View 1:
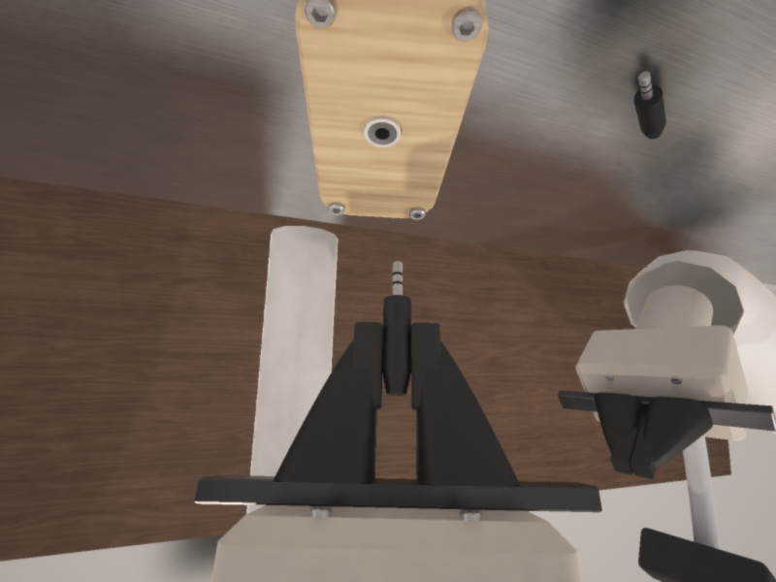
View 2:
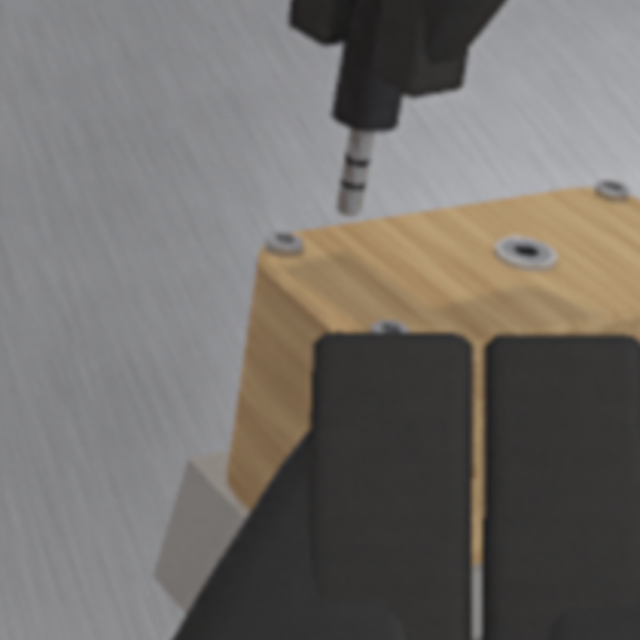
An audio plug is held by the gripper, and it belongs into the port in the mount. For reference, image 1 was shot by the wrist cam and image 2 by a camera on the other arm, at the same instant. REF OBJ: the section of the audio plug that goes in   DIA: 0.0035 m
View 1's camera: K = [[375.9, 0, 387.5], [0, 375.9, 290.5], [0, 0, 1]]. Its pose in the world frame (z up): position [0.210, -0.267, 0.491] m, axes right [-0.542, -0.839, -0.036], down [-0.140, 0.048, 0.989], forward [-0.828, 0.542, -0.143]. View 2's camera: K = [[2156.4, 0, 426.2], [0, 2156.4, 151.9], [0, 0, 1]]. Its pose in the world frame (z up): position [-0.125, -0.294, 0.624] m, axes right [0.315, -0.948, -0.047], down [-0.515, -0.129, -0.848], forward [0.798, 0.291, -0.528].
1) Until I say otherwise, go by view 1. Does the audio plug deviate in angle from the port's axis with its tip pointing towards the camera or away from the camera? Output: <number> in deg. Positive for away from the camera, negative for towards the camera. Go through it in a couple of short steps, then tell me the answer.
If it were straight, the audio plug would be seen about 63° from end-on
It's seen about 62° from end-on
Its rear end leans 63 - 62 = 1° towards the camera, so its tip points away from the camera
Final answer: 1

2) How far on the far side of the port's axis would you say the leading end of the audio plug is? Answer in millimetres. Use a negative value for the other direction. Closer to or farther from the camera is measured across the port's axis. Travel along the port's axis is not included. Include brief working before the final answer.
View 1: tip at (397,263), port at (382,133)
View 2: tip at (347,213), port at (526,251)
Let g be the gap along the axis, d the offset away from view 1's camera, and s the offset to the right in view 1
s ≈ 5.2 mm
In view 1 it looks 41.2 mm out along the axis: 0.7 g + 0.71 d - 0.02 s = 41.2
In view 2 it looks 0.2 mm out along the axis: 0.9 g - 0.31 d - 0.29 s = 0.2
Solving: g = 16.4 mm, d = 42.0 mm
Final answer: 42.0
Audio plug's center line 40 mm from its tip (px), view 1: (396,379)
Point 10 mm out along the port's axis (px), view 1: (381,164)
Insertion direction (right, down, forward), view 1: [0.02, -0.92, 0.38]
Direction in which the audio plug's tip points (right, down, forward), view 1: [0.02, -0.91, 0.40]
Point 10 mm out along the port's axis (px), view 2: (538,192)
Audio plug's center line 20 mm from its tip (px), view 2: (371,77)
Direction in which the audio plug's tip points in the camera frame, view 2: [-0.17, 0.91, 0.38]
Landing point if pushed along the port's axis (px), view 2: (330,318)
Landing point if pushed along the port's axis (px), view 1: (397,222)

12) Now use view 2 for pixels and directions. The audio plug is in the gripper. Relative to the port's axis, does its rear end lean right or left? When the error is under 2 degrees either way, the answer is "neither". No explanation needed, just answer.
neither
